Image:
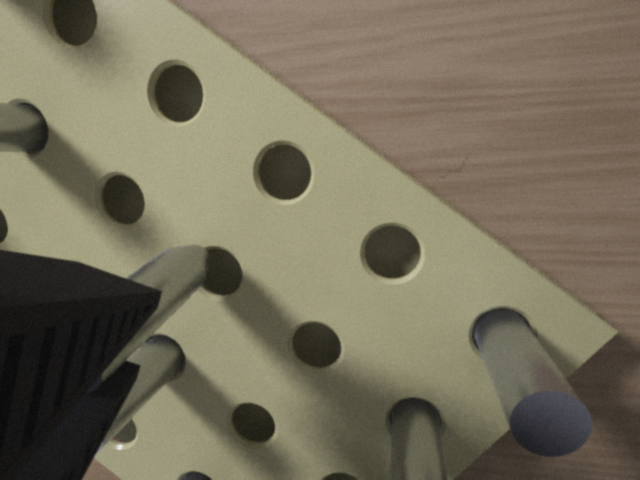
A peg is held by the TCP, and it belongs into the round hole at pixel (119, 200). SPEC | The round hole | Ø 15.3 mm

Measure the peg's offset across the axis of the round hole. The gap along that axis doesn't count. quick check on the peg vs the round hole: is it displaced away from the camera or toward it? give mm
toward the camera, 19.1 mm

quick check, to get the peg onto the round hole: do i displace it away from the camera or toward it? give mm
away from the camera, 19.1 mm

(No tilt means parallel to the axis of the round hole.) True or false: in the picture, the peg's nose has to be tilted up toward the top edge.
False

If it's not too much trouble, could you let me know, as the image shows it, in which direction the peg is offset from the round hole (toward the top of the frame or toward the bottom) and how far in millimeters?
Toward the bottom of the frame, 23.0 mm

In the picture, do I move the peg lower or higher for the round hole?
Move it higher in the picture.

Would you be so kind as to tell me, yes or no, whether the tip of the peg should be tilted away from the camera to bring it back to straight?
Yes

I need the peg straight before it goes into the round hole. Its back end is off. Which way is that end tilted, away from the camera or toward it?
Away from the camera.
